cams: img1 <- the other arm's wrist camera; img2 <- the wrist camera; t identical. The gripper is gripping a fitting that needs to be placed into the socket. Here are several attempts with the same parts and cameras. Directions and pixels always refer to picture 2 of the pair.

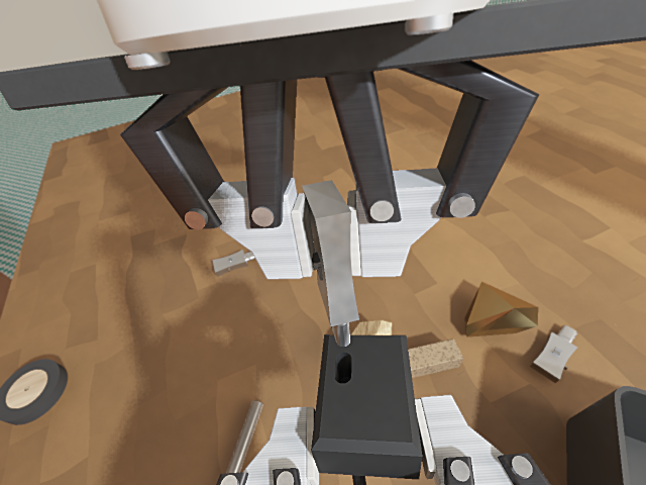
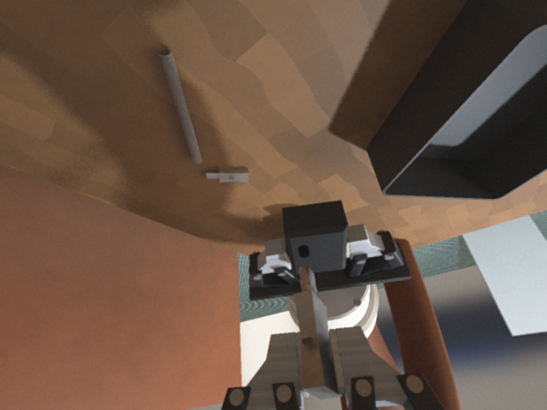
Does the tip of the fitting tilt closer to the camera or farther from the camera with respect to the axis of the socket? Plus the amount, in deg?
farther, 2°
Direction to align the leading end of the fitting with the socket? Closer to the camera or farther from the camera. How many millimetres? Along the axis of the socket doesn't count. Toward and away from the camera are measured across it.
farther, 3.1 mm
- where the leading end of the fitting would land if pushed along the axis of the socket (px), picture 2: [303, 248]
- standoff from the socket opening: 12.1 mm

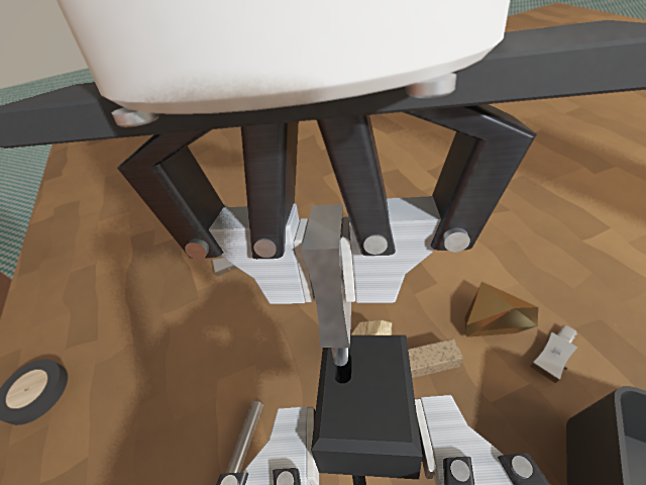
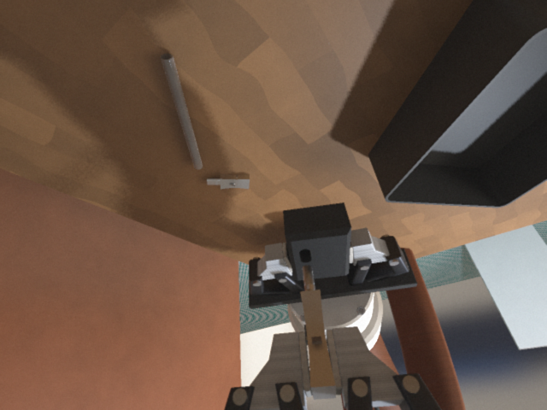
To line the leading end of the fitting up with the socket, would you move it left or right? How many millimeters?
0.0 mm
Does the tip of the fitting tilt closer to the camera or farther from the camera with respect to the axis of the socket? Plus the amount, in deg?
0°
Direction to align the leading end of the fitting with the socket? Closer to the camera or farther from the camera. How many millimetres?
0.0 mm
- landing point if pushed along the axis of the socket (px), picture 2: [305, 256]
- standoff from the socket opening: 7.8 mm

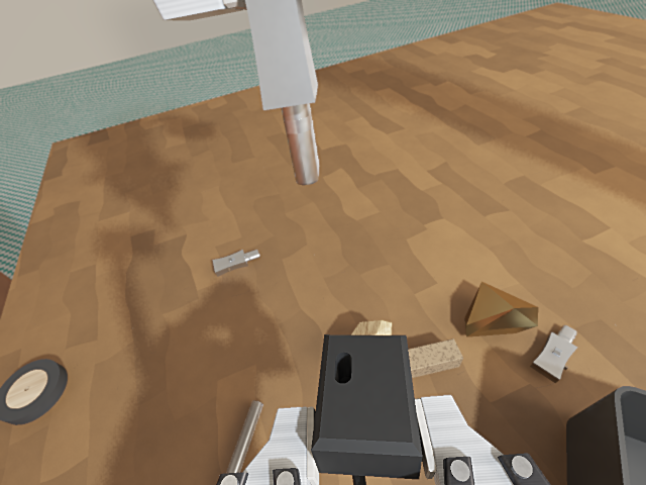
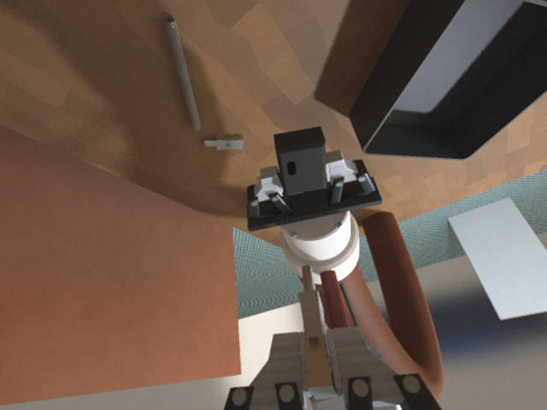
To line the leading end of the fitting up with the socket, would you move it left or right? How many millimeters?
right, 1.3 mm
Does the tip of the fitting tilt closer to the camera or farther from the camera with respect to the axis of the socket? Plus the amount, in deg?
farther, 3°
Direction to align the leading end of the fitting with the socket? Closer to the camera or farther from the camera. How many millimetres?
closer, 3.0 mm
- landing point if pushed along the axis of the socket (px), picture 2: [290, 172]
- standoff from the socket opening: 66.8 mm

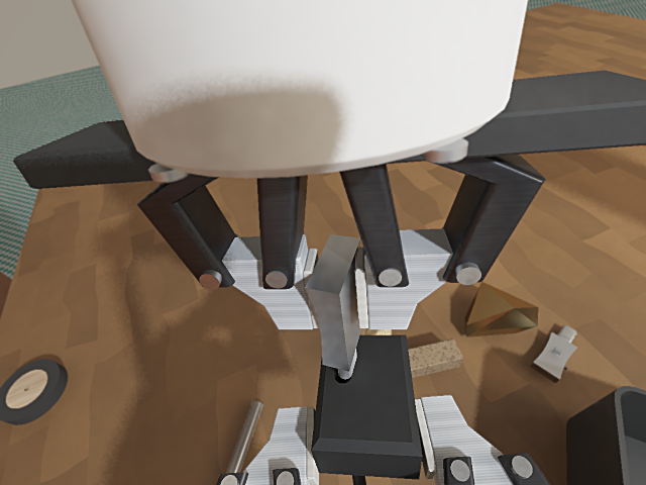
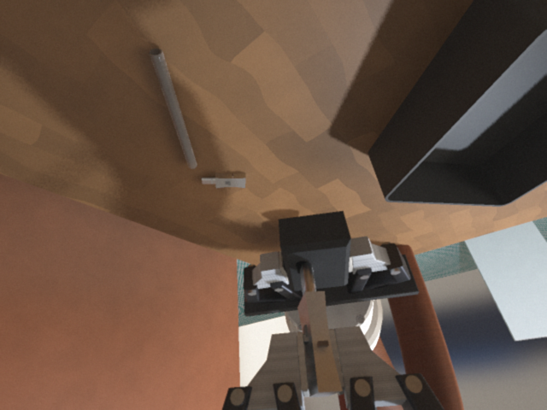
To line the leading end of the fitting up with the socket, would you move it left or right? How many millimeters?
left, 1.5 mm
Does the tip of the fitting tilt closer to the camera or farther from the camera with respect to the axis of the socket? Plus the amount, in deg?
closer, 5°
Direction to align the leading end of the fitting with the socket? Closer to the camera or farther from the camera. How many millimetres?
farther, 0.5 mm
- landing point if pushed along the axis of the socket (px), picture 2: [305, 266]
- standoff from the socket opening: 0.6 mm

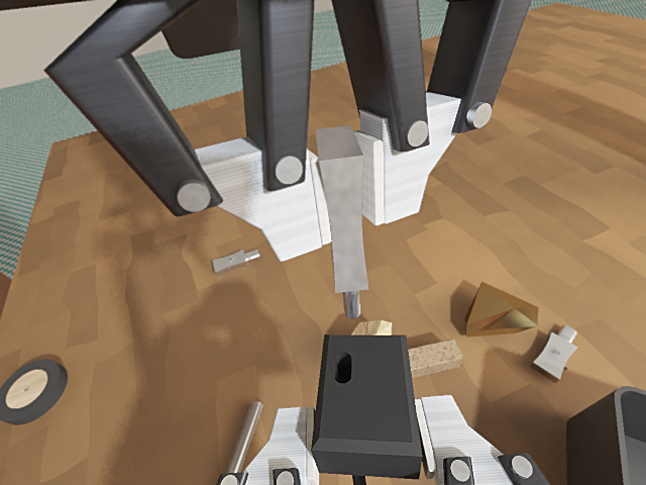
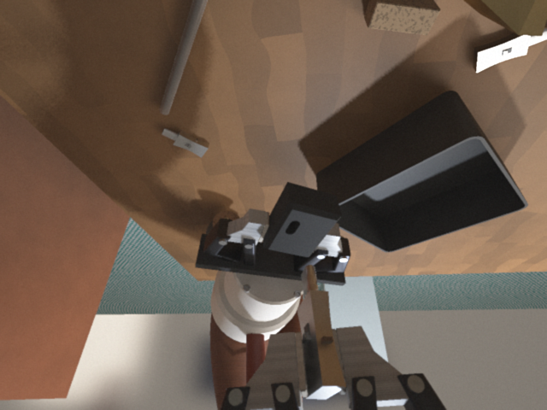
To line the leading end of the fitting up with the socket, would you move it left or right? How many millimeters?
left, 4.7 mm
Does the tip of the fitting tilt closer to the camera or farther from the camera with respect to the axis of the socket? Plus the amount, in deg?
0°
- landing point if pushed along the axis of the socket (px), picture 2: [301, 226]
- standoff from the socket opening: 25.5 mm

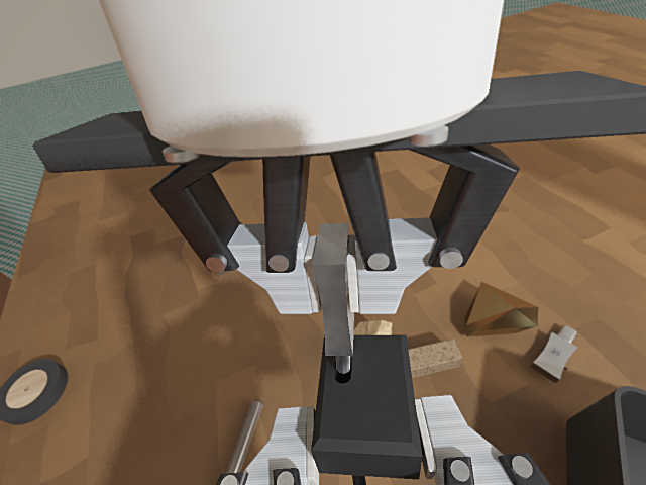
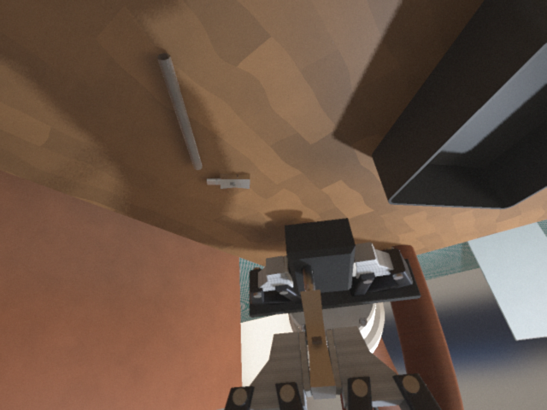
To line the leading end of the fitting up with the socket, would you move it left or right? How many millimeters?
left, 0.1 mm
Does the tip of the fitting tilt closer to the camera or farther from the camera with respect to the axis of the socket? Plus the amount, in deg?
farther, 2°
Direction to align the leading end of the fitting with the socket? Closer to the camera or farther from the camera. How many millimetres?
farther, 2.3 mm
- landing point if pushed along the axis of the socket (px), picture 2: [307, 270]
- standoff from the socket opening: 0.3 mm
